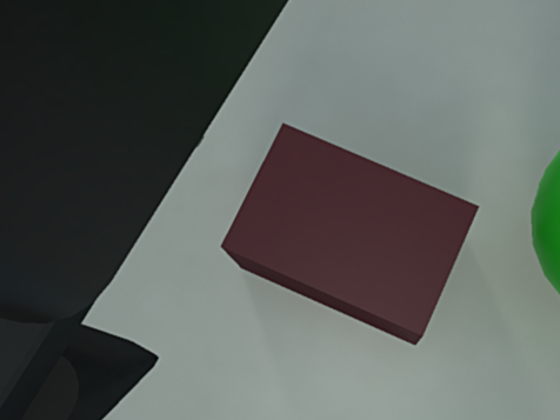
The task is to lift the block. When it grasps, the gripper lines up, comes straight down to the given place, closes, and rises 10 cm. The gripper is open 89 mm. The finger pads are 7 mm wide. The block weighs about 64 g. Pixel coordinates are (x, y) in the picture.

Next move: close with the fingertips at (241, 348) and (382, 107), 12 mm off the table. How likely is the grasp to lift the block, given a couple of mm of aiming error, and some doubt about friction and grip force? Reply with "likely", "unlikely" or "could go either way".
likely
